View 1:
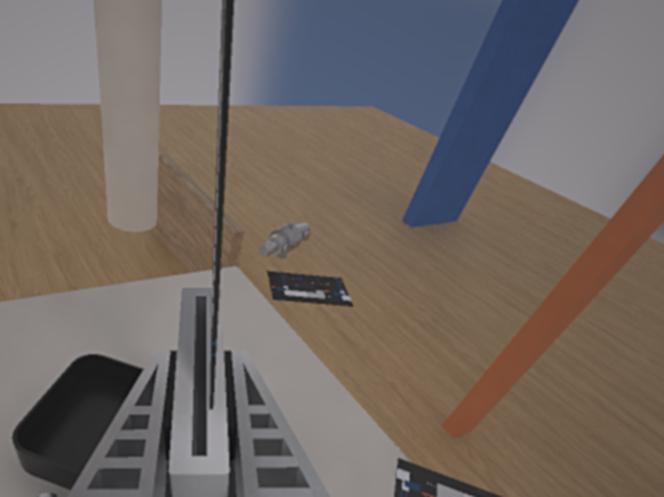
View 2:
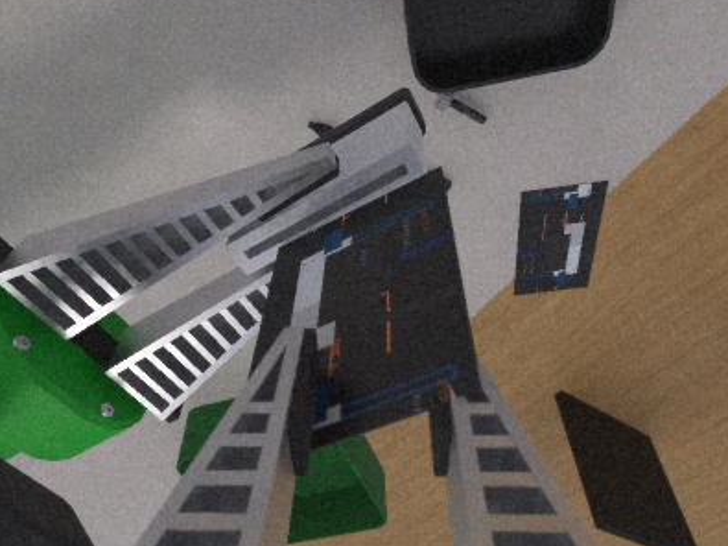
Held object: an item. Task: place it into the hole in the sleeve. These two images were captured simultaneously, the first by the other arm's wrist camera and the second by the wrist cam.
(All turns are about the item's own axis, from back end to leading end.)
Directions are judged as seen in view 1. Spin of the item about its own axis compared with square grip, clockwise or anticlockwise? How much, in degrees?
anticlockwise, 28 degrees
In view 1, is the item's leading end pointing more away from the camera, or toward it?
away
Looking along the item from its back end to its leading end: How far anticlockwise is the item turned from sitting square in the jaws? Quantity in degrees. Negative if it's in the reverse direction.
+28
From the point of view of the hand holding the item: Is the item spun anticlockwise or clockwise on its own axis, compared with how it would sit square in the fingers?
anticlockwise
